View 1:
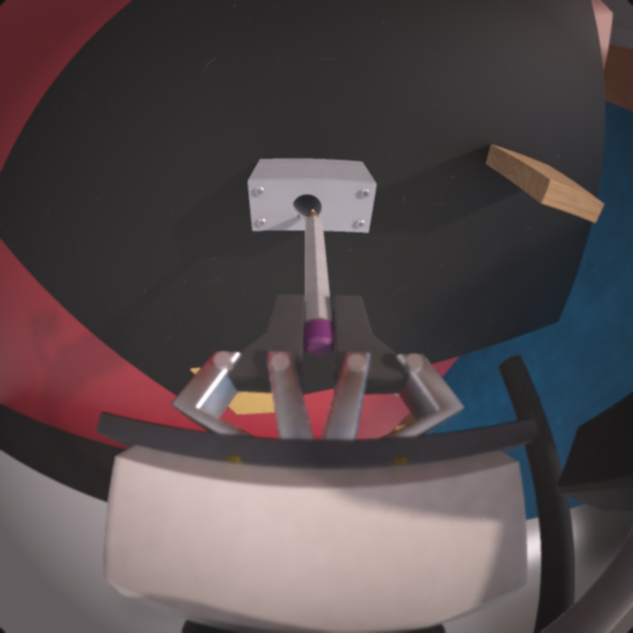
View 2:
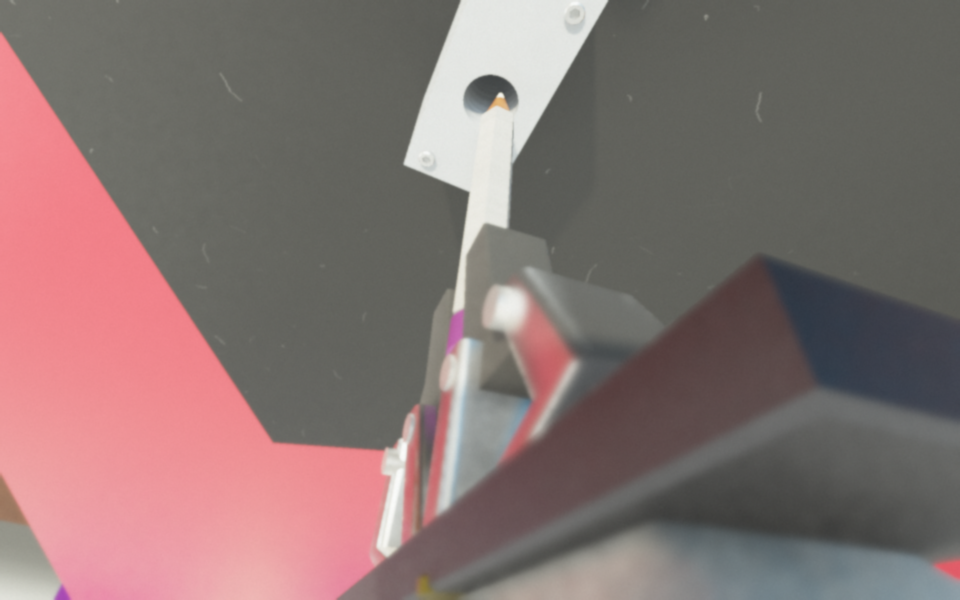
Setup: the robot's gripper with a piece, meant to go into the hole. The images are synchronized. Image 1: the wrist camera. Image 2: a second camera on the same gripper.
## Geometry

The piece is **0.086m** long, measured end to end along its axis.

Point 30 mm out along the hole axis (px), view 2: (482, 165)
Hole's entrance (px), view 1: (306, 207)
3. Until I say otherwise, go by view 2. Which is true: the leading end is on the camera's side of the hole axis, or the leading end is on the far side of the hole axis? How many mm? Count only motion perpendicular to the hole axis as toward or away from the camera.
2.4 mm to the camera's side
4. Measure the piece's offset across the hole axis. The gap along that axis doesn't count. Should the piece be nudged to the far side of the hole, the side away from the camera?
Yes
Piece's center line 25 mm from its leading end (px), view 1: (314, 234)
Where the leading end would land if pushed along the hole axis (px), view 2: (500, 94)
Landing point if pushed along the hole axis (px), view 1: (312, 210)
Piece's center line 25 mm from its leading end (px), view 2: (495, 146)
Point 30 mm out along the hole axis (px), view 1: (307, 237)
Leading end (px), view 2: (500, 94)
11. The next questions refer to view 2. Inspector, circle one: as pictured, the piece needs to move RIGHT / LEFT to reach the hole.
Left
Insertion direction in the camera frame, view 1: [-0.03, -0.74, 0.67]
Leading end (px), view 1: (312, 210)
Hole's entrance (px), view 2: (490, 102)
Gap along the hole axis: 0.1 mm
